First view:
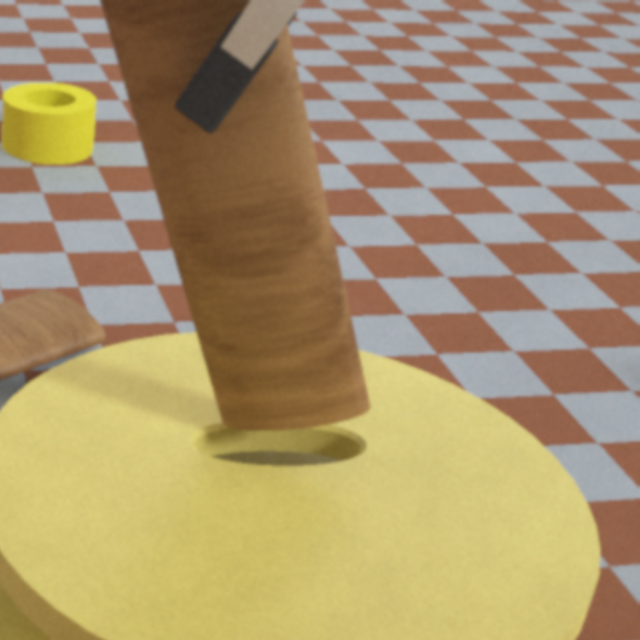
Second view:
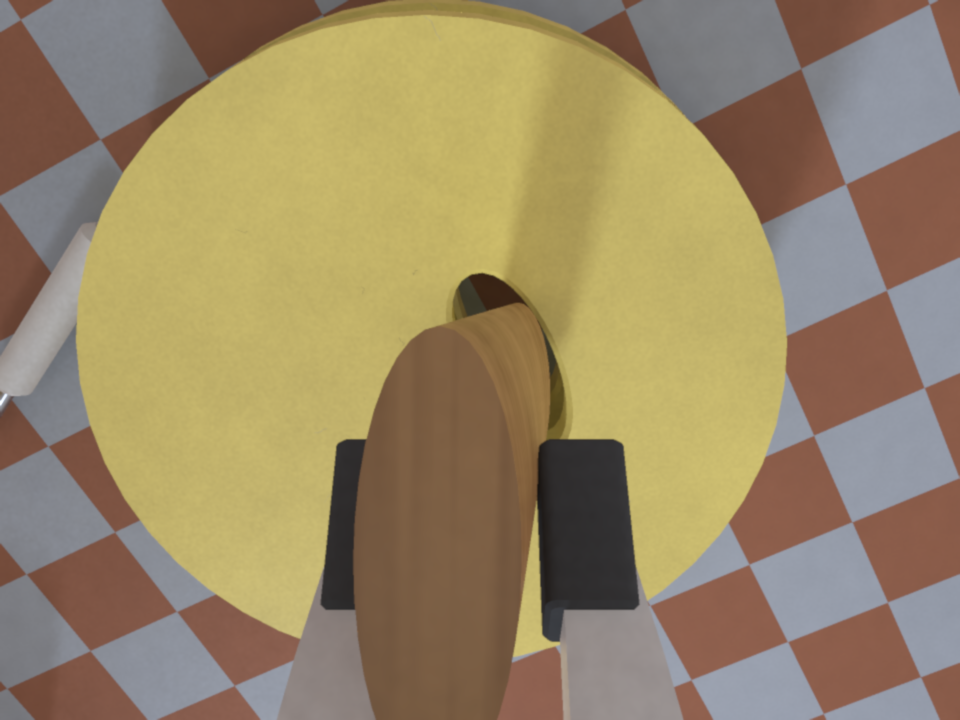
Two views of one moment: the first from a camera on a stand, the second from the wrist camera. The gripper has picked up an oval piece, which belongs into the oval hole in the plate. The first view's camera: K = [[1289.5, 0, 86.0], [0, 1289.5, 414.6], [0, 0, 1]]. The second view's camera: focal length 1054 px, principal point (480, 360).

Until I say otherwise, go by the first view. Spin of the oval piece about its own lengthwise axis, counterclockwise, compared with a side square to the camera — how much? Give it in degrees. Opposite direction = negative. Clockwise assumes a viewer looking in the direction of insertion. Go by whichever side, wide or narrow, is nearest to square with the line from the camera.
-17

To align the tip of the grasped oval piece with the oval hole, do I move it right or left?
left

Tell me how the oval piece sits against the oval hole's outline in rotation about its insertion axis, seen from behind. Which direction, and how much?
Clockwise, 22 degrees

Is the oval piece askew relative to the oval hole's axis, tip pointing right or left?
right

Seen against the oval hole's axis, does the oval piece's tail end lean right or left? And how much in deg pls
20° left

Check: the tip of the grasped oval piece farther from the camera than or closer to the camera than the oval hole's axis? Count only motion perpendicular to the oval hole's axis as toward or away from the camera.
farther

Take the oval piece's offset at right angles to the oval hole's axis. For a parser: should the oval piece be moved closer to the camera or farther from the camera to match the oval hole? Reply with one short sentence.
It should be moved closer to the camera.

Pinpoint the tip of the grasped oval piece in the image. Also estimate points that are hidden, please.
(294, 414)

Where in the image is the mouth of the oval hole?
(278, 442)

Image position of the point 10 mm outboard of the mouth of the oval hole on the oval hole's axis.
(285, 401)

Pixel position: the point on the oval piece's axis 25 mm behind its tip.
(268, 310)

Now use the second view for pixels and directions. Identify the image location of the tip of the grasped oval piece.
(516, 396)

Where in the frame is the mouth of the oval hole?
(510, 367)

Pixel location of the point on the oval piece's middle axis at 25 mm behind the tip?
(507, 414)

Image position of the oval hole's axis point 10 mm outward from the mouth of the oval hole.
(512, 392)

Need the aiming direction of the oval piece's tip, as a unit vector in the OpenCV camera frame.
[0.08, -0.07, 0.99]

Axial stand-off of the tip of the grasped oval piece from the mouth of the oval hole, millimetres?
7.0 mm

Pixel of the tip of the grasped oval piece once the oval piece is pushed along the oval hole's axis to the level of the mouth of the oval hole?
(515, 379)

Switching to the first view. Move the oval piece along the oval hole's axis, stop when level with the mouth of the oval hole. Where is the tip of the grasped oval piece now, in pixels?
(289, 442)
